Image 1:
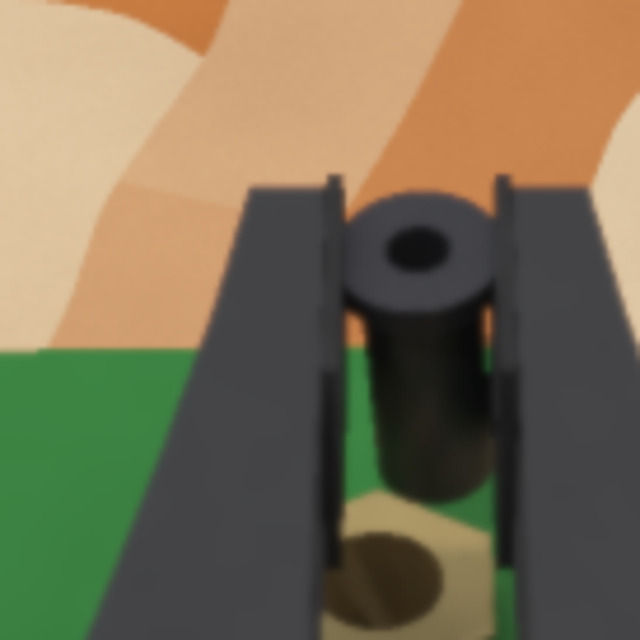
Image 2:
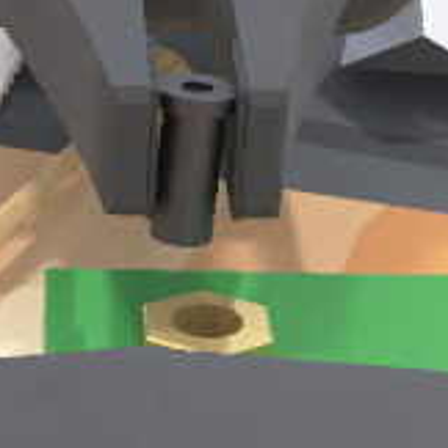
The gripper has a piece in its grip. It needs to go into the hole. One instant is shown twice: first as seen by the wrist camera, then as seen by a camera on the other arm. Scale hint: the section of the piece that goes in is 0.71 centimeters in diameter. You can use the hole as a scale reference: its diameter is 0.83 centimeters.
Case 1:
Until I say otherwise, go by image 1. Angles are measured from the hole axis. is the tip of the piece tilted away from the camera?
yes

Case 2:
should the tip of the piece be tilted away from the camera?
no

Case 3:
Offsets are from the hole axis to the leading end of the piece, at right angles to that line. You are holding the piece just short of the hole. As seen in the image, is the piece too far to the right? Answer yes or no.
Yes

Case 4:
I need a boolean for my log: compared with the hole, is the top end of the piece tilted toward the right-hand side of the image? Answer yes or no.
no

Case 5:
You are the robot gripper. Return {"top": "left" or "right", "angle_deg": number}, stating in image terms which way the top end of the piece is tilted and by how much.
{"top": "left", "angle_deg": 3}

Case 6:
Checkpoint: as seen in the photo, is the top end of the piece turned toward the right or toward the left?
left
